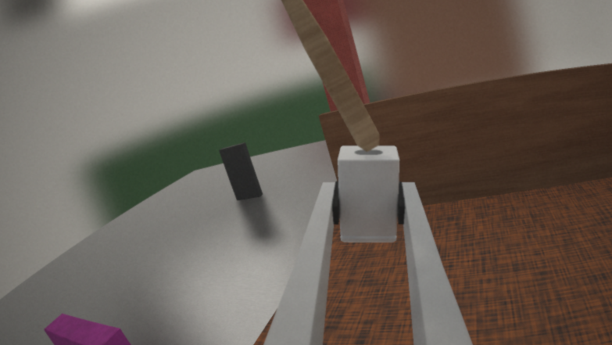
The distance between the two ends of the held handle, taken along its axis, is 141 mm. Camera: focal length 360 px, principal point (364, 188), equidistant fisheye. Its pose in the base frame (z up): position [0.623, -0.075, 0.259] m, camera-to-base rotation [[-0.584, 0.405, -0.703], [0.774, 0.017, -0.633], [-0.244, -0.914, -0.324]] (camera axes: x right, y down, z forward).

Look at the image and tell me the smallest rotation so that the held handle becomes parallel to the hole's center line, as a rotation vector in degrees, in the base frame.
[-27, -10, 0]

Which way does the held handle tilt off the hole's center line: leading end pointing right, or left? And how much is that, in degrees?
right, 28.0 degrees

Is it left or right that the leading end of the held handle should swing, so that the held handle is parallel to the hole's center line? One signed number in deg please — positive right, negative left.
-28.0

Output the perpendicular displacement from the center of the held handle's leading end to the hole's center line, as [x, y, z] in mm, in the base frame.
[-2.3, -3.7, 0.7]

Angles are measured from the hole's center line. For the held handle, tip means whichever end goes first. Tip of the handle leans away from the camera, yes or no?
No

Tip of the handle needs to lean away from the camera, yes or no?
Yes

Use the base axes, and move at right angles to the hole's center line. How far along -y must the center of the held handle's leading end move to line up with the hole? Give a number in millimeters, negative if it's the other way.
4

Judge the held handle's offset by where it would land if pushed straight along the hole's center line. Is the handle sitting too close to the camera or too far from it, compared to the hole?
Too close

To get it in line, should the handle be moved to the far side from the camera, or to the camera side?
To the far side from the camera, 4 mm.

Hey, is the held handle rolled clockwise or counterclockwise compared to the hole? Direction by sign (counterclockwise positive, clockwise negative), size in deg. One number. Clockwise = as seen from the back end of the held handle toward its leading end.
12.6
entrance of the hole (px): (368, 152)
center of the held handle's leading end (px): (372, 148)
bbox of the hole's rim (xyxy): [354, 149, 382, 154]
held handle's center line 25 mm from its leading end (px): (344, 95)
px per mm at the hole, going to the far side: 0.7
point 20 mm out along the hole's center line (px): (368, 106)
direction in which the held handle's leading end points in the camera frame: [0.47, 0.85, 0.23]
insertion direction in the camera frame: [0.00, 0.92, 0.40]
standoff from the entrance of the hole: 3 mm
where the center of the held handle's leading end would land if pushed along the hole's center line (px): (372, 155)
